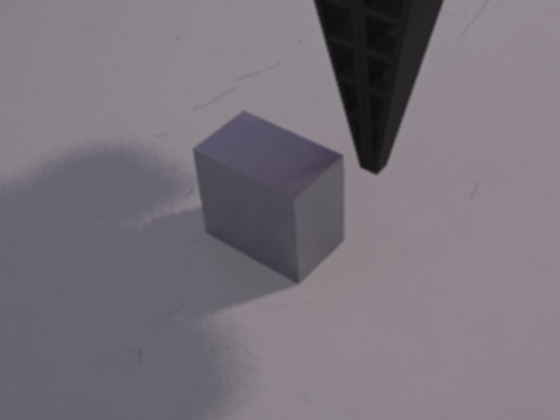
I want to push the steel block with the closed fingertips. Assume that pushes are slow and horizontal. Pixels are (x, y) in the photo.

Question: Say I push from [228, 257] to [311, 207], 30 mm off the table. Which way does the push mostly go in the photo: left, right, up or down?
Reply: right

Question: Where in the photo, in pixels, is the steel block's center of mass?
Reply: [271, 196]

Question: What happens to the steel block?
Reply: It slides, and turns counterclockwise by about 20° (seen from above).
